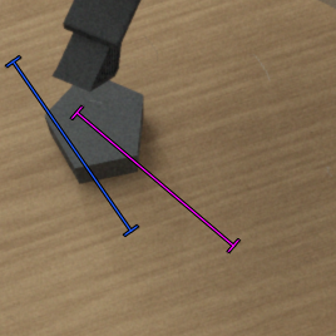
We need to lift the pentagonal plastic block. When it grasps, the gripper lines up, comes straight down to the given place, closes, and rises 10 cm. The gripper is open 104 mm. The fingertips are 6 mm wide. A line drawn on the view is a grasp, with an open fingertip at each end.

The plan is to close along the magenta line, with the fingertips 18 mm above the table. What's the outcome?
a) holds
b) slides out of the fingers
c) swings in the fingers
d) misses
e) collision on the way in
e
